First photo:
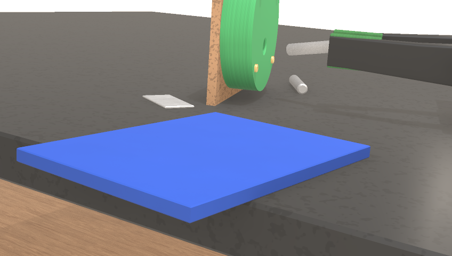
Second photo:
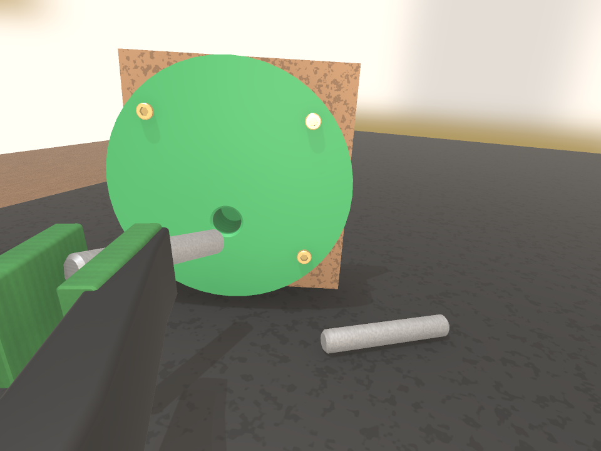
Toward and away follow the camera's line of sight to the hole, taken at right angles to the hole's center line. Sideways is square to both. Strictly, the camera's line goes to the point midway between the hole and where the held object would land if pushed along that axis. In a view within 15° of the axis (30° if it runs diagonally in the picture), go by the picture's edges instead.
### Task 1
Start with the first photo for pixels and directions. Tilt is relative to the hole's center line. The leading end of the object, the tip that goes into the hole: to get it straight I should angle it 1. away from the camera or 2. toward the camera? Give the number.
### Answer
2
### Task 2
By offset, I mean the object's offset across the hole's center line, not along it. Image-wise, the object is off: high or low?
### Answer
Low
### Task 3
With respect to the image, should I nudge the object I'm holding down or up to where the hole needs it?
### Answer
up
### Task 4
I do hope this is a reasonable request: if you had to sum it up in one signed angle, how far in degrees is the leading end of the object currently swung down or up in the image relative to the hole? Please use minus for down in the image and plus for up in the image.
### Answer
-7°
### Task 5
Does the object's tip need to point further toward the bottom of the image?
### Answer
No
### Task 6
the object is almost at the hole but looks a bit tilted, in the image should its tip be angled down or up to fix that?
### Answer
its tip should be angled up.
